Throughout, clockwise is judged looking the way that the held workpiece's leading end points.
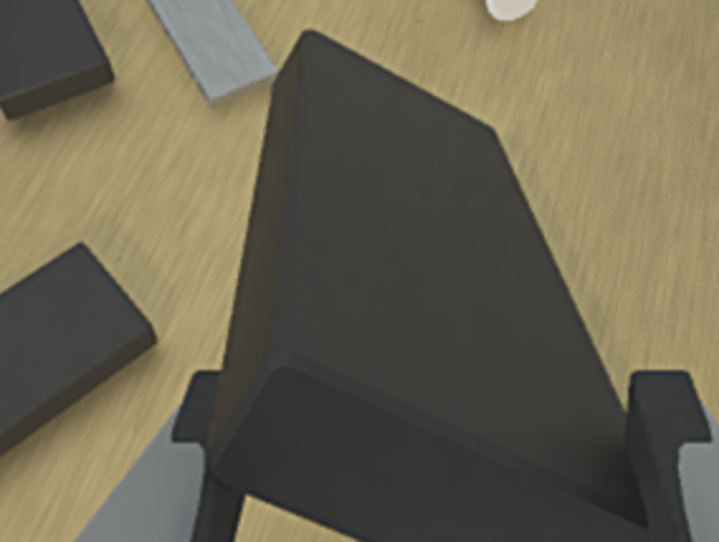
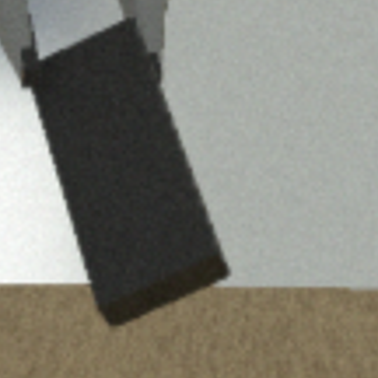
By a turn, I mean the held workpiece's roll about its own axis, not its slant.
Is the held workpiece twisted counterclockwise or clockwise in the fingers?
Clockwise

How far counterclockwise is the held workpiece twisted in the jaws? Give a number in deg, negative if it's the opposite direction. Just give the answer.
-31.0
